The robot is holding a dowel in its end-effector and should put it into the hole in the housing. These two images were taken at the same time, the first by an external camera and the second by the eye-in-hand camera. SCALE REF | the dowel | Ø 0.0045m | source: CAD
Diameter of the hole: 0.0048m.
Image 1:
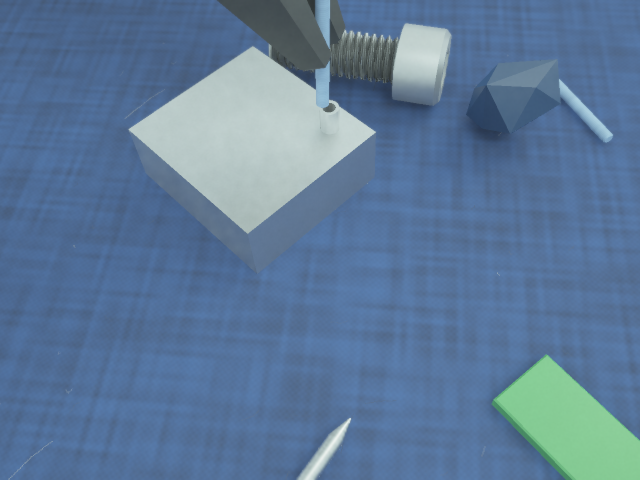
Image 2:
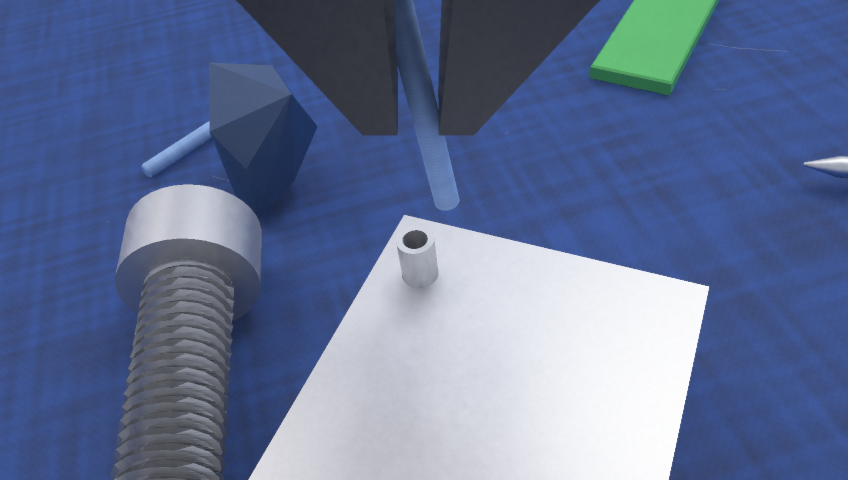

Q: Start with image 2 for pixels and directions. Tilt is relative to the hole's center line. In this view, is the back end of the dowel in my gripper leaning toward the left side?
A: Yes
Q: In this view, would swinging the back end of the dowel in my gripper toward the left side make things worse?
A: Yes
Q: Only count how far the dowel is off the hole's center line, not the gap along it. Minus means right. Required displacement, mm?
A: 6.8 mm
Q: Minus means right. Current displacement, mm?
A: -6.8 mm
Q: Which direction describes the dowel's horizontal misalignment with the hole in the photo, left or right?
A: Right
